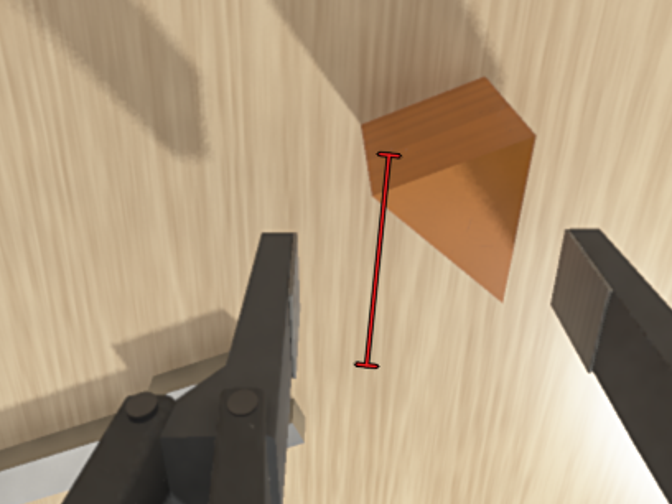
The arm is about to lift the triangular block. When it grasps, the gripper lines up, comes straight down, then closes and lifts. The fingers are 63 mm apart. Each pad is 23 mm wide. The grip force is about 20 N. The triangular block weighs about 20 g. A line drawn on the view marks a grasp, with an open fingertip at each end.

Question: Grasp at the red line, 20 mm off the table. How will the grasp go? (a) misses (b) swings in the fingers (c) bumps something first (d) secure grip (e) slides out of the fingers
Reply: c
